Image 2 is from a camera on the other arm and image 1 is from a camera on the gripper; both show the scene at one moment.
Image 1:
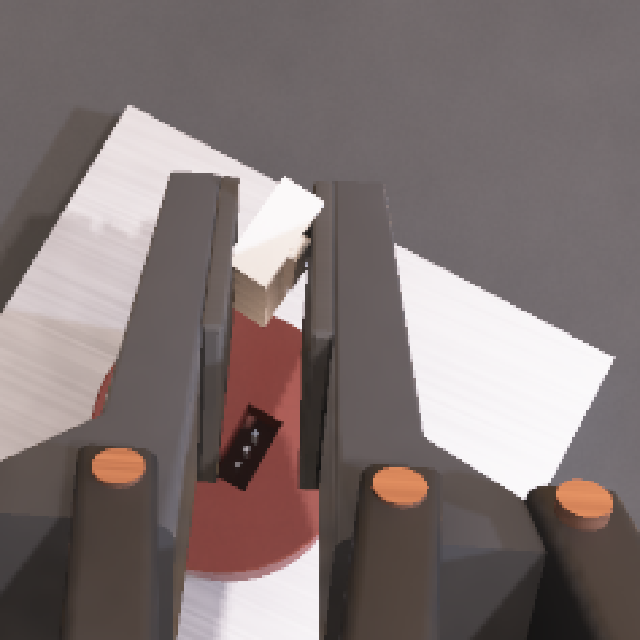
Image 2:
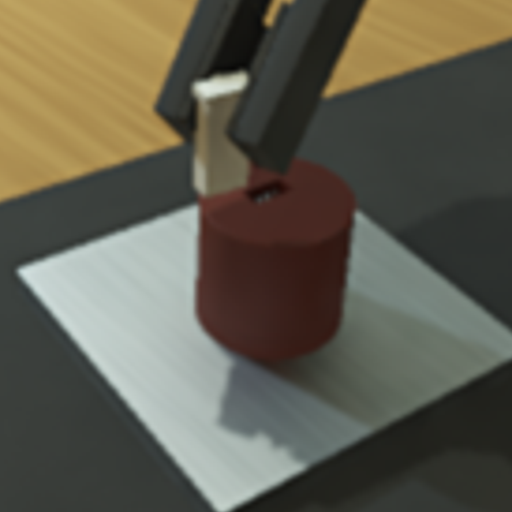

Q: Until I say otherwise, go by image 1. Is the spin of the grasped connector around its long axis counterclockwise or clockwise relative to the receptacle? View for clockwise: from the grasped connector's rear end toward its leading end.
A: clockwise
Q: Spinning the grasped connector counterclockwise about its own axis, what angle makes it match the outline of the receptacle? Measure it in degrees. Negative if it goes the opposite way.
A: 4.9
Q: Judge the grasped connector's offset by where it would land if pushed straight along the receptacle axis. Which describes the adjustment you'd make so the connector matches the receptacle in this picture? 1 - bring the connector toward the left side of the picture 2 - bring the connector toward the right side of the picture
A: 1
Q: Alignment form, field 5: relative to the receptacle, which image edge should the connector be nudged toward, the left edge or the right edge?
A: Left edge
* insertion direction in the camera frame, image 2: [-0.07, 0.86, 0.51]
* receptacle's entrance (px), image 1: (246, 447)
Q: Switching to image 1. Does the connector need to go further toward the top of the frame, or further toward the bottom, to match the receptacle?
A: Further toward the bottom
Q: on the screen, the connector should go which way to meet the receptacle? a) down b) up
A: a
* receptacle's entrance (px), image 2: (268, 190)
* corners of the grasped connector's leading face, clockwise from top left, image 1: (276, 243), (308, 264), (263, 328), (232, 307)
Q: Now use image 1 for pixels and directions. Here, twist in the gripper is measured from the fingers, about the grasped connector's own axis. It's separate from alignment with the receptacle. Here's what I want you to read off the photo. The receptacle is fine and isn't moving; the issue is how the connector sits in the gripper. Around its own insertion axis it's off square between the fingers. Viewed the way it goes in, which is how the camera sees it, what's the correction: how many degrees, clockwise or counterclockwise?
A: 30.4 degrees counterclockwise
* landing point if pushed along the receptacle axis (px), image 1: (270, 307)
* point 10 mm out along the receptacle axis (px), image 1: (245, 437)
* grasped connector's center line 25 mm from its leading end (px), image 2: (224, 87)
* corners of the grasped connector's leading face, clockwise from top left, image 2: (194, 186), (235, 174), (247, 186), (205, 198)
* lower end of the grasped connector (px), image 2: (220, 186)
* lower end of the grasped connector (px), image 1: (270, 285)
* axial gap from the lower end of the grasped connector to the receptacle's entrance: 12.1 mm
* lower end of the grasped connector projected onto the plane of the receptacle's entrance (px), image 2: (218, 230)
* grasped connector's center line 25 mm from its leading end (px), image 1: (274, 232)
